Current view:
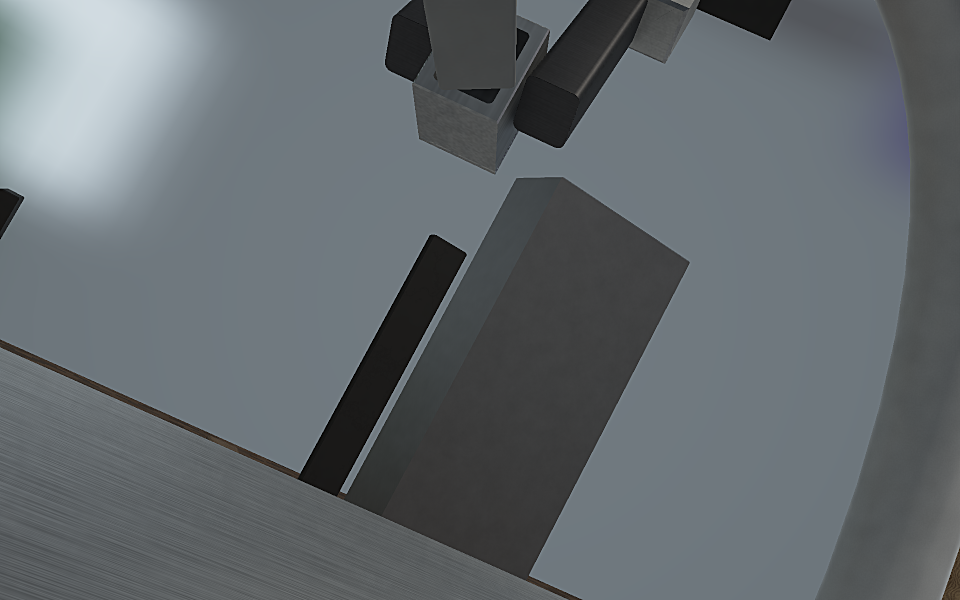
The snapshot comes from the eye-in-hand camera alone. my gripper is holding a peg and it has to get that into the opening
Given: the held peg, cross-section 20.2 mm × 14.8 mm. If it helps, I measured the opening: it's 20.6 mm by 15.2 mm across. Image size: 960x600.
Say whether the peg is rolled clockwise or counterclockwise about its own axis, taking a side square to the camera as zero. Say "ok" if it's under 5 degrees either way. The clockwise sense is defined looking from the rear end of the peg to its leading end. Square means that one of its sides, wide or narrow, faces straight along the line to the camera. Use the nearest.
ok
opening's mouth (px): (481, 55)
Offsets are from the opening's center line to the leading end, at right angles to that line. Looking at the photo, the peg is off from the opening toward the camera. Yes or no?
Yes
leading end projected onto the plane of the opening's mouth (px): (476, 115)
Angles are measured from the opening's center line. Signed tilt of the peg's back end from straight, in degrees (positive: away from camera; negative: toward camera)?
-5°
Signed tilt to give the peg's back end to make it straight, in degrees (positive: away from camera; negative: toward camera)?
+5°
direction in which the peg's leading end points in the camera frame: [0.03, 0.19, 0.98]
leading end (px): (476, 40)
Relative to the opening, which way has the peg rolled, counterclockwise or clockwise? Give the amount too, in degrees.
counterclockwise, 28 degrees
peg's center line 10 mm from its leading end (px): (474, 14)
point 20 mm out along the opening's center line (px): (482, 4)
